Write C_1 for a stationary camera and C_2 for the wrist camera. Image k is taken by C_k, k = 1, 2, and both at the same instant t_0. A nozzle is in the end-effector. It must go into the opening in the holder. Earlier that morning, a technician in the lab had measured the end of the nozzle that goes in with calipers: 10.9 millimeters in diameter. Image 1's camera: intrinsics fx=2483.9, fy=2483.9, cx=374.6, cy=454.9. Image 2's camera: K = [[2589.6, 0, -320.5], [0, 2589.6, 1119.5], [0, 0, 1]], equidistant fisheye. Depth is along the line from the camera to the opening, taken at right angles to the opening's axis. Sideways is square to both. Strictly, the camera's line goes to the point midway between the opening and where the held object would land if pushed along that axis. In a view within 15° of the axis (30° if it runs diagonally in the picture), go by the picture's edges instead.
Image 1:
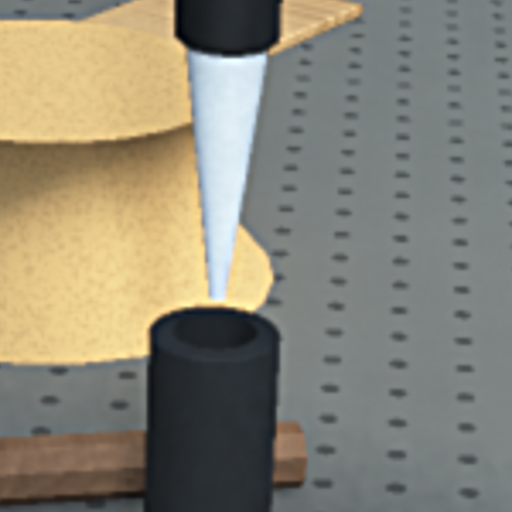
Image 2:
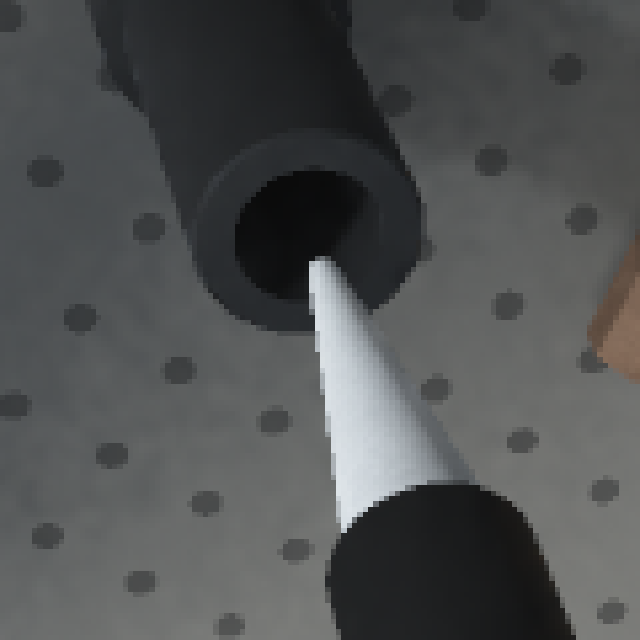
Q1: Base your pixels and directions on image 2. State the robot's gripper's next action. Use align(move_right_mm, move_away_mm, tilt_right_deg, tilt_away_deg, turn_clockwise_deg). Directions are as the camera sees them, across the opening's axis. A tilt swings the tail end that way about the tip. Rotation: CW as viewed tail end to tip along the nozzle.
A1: align(0.1, -0.1, 0, 0, 0)
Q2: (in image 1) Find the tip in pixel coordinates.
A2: (216, 297)
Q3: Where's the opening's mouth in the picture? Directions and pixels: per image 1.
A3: (214, 331)
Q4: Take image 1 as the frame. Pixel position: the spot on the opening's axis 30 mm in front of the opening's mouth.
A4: (222, 123)
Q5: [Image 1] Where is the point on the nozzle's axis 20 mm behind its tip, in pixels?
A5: (222, 158)
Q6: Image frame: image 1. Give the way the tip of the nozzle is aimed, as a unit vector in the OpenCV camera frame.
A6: [-0.06, 0.89, 0.46]
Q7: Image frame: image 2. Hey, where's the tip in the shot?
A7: (322, 271)
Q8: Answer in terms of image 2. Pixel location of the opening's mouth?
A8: (309, 236)
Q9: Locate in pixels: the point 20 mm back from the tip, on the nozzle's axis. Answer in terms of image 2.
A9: (378, 420)
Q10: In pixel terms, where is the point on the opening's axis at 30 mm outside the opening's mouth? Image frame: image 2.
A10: (394, 460)
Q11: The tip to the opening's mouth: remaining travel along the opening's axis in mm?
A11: 5.1 mm
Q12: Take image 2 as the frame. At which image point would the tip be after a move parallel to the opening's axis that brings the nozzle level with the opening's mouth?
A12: (309, 237)
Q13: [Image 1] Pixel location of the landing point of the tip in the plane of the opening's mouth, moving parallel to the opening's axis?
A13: (215, 331)
